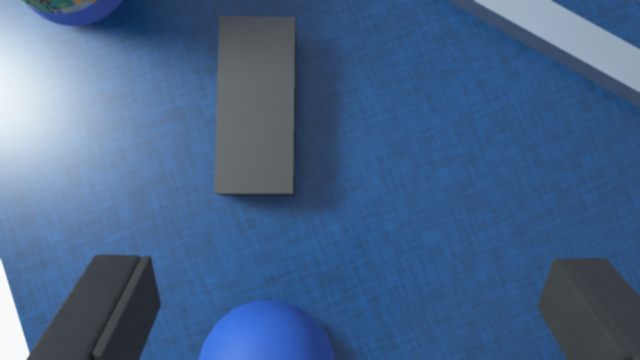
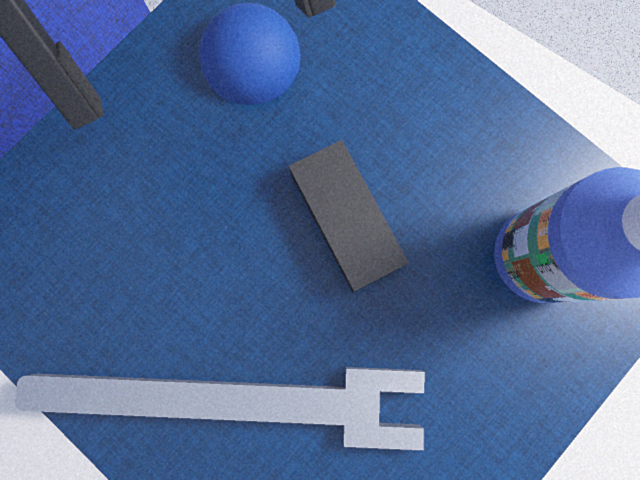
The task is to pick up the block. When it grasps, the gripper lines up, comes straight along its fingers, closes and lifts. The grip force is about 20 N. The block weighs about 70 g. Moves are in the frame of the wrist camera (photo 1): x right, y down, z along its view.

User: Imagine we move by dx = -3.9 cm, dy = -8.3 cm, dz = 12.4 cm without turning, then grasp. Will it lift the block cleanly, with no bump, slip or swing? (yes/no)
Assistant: yes

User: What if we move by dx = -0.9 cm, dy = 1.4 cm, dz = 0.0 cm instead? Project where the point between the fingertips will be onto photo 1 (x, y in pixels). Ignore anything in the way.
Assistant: (314, 335)

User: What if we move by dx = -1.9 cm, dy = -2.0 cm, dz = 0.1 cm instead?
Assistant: (274, 199)
